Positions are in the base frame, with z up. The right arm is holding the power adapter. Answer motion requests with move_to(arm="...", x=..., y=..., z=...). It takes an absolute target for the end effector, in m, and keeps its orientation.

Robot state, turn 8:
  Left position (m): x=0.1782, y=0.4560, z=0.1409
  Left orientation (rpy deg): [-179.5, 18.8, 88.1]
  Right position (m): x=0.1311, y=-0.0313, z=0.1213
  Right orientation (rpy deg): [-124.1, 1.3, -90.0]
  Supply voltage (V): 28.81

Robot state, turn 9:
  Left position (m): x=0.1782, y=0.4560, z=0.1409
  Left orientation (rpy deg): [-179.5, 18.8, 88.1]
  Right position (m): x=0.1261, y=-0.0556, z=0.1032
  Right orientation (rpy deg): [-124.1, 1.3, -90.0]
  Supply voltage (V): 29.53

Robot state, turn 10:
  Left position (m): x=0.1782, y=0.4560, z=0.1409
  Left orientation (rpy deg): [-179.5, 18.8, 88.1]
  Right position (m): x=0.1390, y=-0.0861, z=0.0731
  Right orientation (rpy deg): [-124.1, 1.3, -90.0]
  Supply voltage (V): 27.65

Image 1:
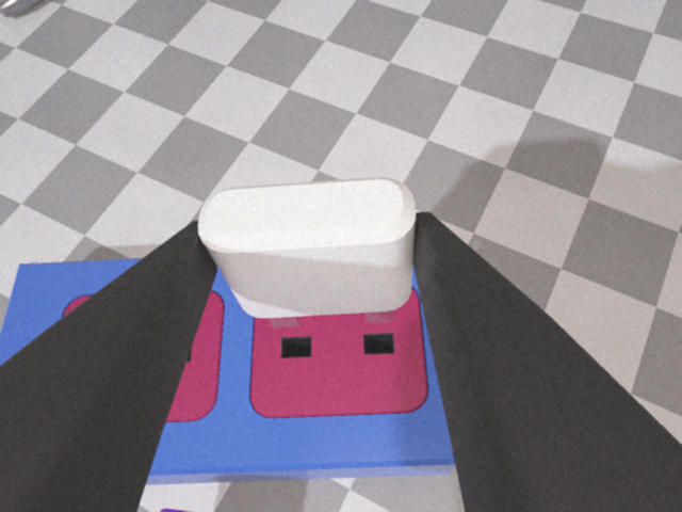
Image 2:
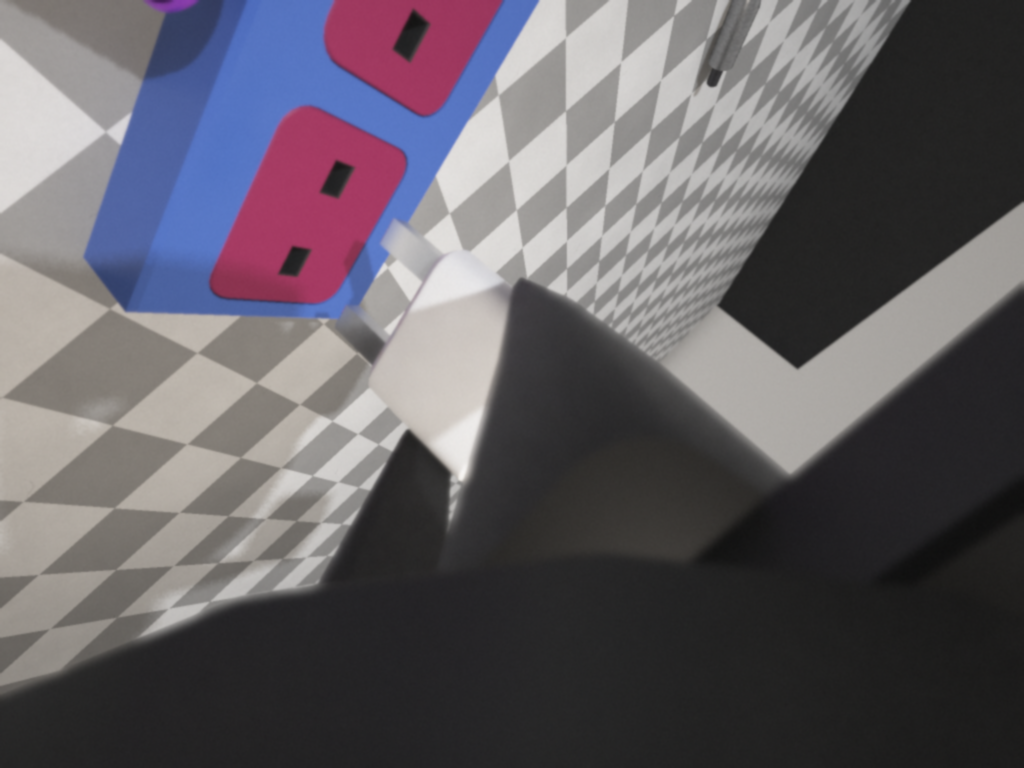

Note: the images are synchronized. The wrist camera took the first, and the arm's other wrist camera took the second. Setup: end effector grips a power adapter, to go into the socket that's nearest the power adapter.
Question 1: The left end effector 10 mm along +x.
move_to(arm="left", x=0.1882, y=0.4560, z=0.1409)

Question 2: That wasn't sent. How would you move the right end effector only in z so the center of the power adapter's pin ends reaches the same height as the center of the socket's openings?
move_to(arm="right", x=0.1390, y=-0.0861, z=0.0537)
